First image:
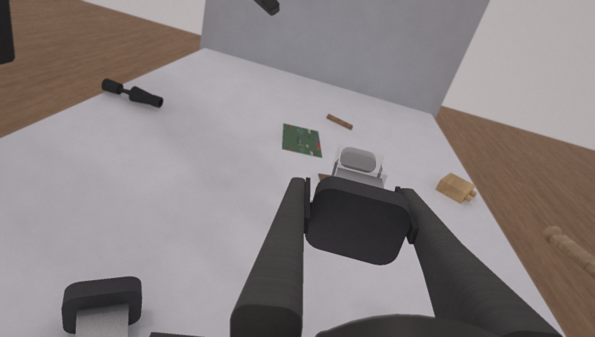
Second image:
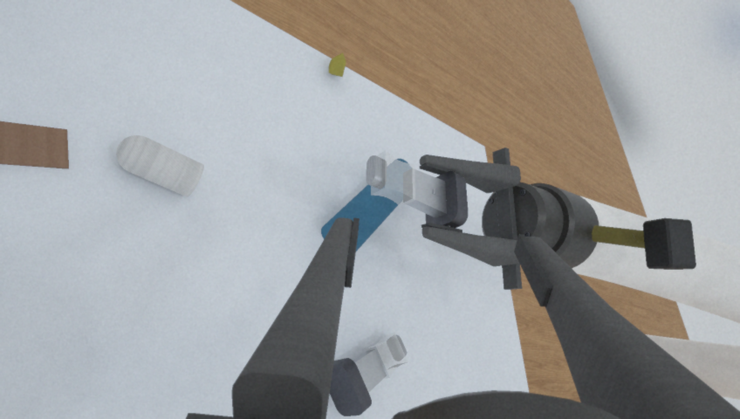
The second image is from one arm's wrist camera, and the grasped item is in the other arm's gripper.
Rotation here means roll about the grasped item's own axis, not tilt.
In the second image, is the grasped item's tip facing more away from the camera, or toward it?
Toward

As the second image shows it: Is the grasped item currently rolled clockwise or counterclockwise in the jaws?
Counterclockwise

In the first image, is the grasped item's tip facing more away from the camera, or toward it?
Away
